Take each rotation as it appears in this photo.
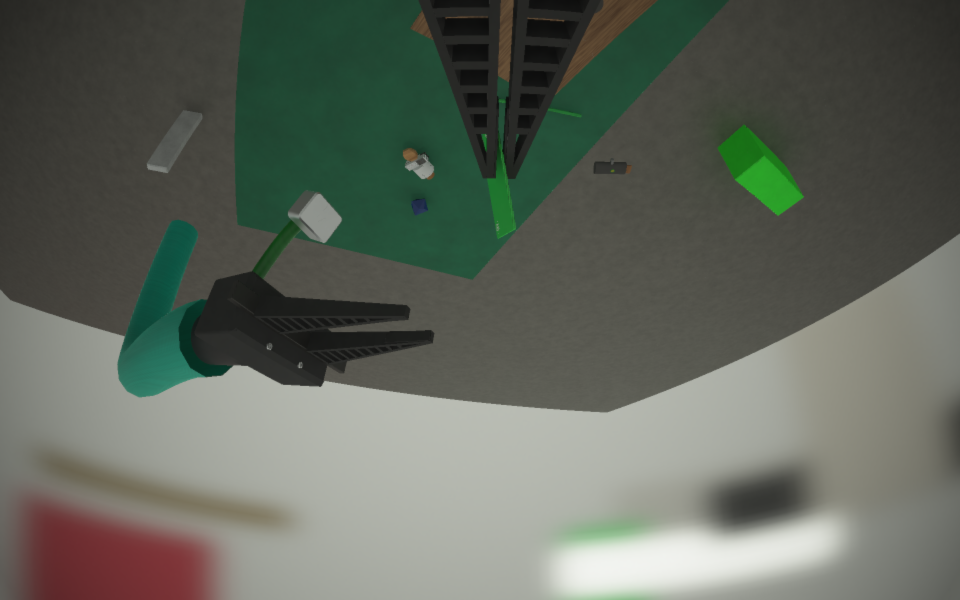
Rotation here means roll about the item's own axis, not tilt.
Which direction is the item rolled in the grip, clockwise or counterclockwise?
counterclockwise
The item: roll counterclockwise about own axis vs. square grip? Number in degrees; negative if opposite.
10
